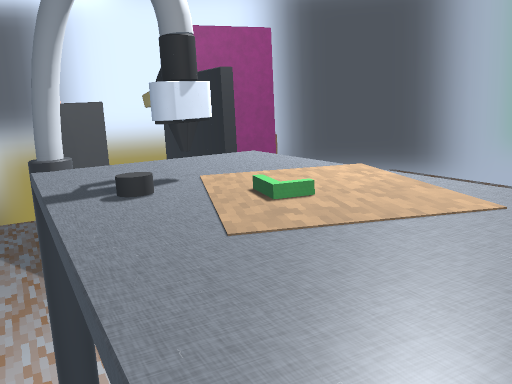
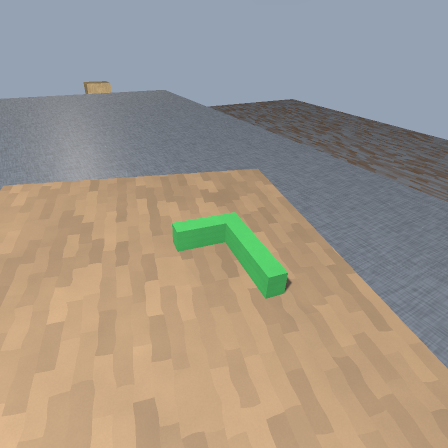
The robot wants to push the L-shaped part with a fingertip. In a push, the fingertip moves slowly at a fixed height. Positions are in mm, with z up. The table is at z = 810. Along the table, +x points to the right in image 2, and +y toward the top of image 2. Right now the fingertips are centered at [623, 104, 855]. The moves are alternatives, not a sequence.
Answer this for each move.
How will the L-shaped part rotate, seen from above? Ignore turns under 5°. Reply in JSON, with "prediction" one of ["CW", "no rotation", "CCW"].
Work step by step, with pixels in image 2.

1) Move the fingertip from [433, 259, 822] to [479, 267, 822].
Center of mass: [231, 244]
Path: [196, 253] to [256, 249]
Looking along the push, its line passes 12 mm right of the center of mass.
Pushing on the right turns it counterclockwise.
Answer: {"prediction": "CCW"}

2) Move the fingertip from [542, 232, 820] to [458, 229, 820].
Center of mass: [231, 244]
Path: [350, 284] to [230, 284]
Looking along the push, its line passes 48 mm left of the center of mass.
Pushing on the left turns it clockwise.
Answer: {"prediction": "CW"}
